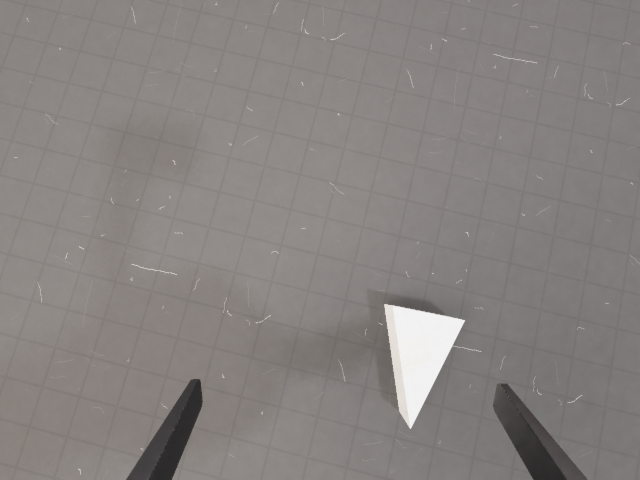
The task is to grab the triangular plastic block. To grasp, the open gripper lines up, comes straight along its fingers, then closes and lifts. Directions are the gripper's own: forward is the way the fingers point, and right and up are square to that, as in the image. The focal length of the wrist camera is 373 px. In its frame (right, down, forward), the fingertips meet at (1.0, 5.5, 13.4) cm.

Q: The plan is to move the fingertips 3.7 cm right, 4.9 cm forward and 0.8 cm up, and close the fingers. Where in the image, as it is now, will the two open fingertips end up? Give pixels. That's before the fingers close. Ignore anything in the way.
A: (309, 307) and (530, 309)

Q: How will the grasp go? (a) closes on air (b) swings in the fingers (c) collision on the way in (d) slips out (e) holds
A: e

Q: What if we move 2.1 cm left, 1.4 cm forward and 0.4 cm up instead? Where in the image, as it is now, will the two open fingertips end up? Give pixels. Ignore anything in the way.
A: (156, 357) and (426, 361)

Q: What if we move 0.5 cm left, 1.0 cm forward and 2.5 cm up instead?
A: (189, 314) and (479, 317)
